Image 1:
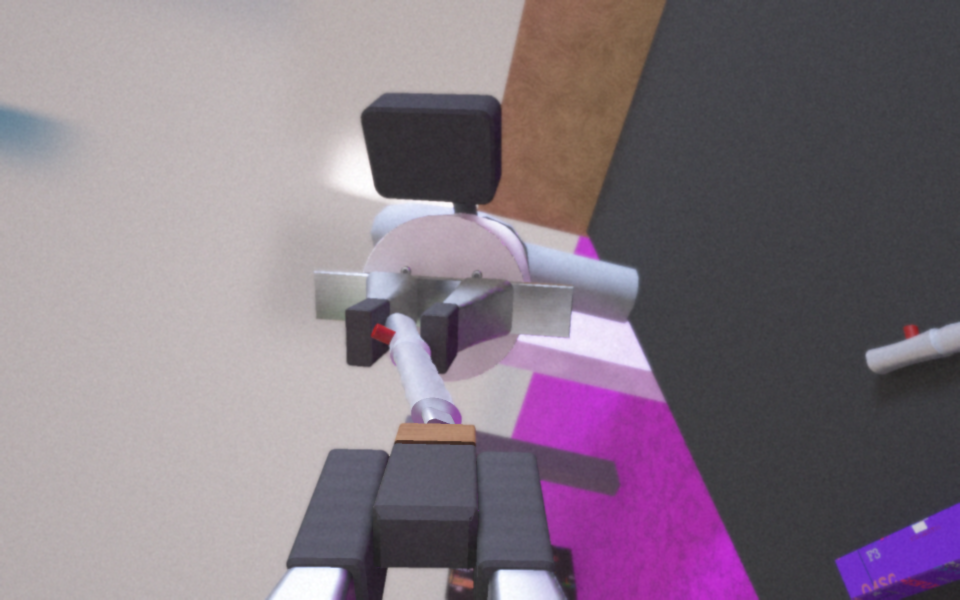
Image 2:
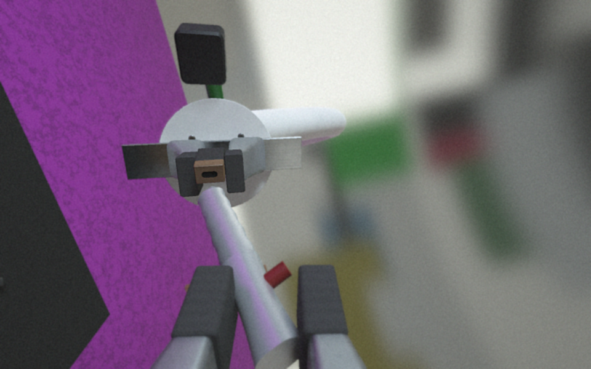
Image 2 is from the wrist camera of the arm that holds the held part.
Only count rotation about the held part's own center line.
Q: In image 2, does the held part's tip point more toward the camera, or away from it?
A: away
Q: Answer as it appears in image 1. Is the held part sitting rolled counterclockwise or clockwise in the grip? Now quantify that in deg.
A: clockwise, 26.3°
